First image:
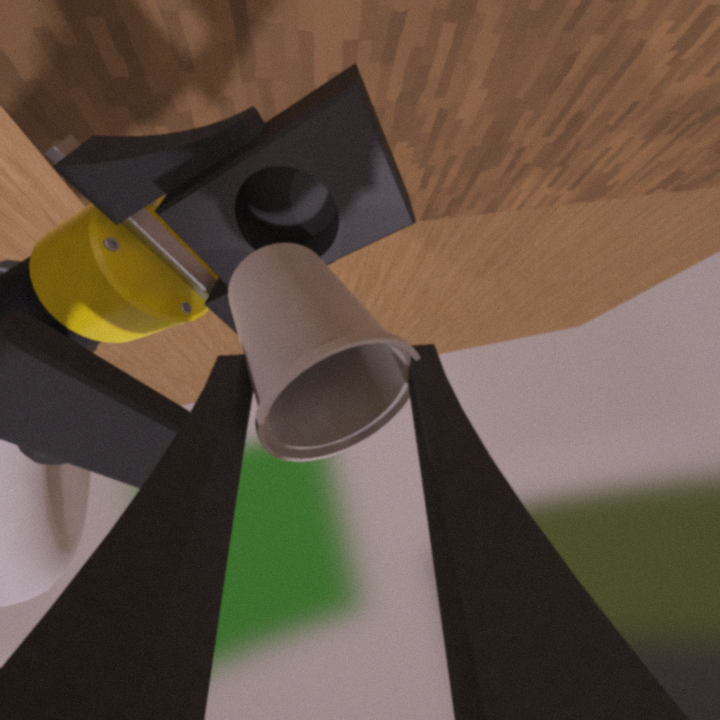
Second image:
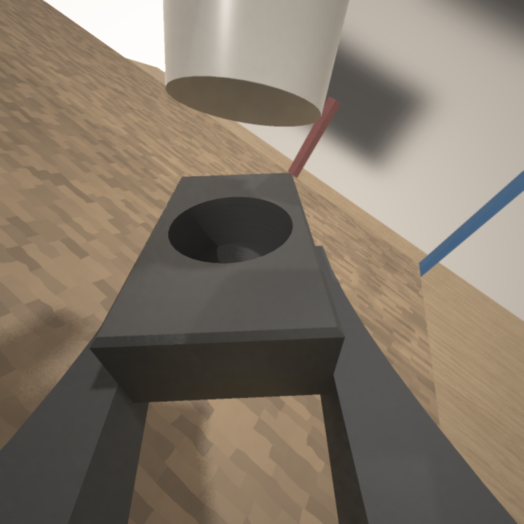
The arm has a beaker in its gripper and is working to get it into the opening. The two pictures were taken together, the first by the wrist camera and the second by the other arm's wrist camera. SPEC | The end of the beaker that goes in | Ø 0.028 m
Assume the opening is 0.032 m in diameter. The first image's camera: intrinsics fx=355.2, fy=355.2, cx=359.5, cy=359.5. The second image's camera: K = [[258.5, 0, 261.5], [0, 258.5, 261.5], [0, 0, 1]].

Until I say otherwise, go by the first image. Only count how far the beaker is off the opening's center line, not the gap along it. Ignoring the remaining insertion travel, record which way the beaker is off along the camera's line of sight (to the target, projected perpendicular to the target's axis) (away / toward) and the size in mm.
Away, 6.1 mm

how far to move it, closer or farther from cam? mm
closer, 6.1 mm

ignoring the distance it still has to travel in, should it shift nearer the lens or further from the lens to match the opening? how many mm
nearer the lens, 6.1 mm

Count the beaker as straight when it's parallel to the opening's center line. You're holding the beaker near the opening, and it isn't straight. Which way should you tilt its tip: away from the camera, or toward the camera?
toward

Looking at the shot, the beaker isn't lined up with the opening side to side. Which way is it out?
Right

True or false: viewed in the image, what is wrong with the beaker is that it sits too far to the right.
True

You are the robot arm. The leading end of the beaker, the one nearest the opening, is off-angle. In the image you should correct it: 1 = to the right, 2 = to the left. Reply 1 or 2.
1

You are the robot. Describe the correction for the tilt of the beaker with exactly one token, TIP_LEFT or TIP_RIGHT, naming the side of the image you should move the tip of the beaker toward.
TIP_RIGHT
